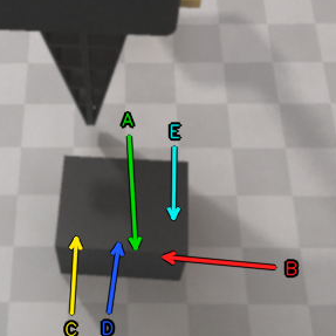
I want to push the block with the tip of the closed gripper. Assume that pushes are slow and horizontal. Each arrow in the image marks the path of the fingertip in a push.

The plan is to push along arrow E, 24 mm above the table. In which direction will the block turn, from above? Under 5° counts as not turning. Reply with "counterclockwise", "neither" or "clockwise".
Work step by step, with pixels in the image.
The push goes from (174, 147) to (173, 218).
In the image, it goes mostly down.
The center of mass is at (122, 219).
The push's line passes right of the center of mass.
Pushing down, right of the center of mass, turns it clockwise.
Answer: clockwise
